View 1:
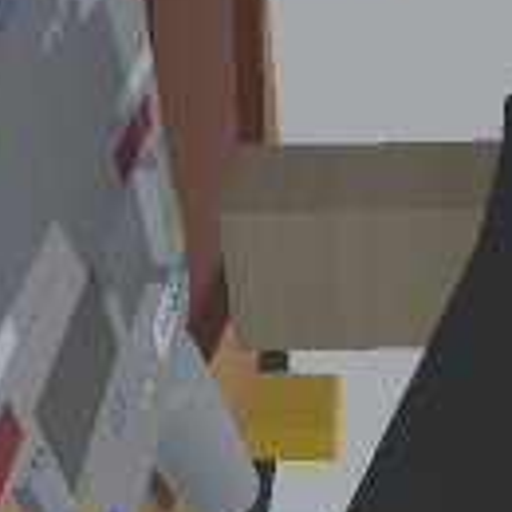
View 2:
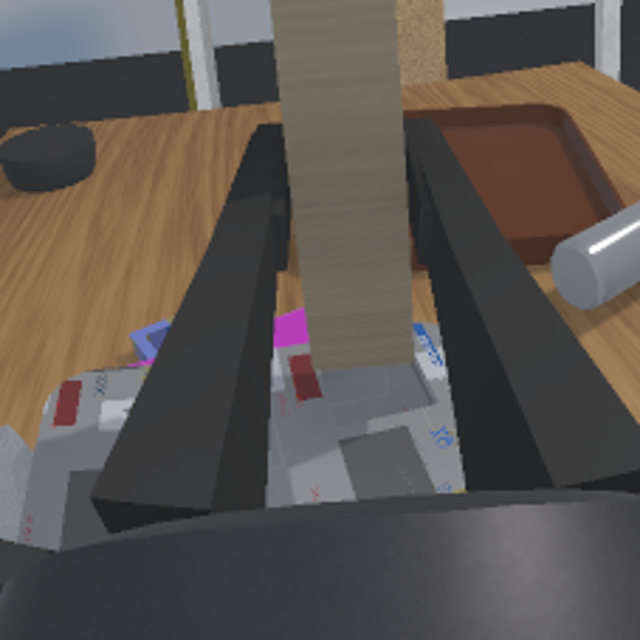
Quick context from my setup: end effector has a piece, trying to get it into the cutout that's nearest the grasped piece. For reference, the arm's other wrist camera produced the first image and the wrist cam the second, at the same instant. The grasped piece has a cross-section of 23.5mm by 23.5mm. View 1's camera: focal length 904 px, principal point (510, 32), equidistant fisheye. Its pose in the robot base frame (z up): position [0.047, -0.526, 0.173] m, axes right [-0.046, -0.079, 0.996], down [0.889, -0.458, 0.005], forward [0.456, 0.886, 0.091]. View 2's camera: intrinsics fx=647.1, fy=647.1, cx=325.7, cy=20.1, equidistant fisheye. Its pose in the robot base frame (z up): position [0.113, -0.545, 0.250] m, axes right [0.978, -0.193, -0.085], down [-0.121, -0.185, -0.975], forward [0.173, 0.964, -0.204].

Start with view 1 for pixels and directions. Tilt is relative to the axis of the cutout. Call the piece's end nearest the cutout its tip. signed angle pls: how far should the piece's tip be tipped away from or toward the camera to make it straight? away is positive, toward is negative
+2°

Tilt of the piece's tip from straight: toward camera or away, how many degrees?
Toward, 2°

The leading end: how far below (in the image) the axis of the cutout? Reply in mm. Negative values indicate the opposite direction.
-2.6

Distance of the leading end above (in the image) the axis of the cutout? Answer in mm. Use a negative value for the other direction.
2.6

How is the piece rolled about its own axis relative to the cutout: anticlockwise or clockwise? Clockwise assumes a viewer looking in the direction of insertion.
Clockwise

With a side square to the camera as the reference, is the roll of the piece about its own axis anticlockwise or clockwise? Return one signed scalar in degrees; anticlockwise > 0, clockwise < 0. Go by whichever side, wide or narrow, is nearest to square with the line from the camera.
30
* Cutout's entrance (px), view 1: (142, 257)
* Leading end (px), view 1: (238, 244)
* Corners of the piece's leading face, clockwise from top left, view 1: (241, 144), (254, 269), (236, 350), (218, 212)
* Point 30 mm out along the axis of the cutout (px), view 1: (328, 263)
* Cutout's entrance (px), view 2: (376, 382)
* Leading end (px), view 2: (361, 338)
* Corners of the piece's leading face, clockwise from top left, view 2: (314, 315), (403, 307), (414, 362), (312, 371)
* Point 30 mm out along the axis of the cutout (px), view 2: (370, 293)
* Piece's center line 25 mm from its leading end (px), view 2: (354, 253)
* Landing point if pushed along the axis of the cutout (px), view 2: (364, 383)
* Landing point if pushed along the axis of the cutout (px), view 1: (139, 240)

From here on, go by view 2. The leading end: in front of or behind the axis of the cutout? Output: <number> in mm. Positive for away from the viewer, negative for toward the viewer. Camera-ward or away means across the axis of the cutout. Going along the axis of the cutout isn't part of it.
0.0

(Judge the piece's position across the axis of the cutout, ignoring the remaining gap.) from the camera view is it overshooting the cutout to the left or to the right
to the left

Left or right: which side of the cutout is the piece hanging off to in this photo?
left
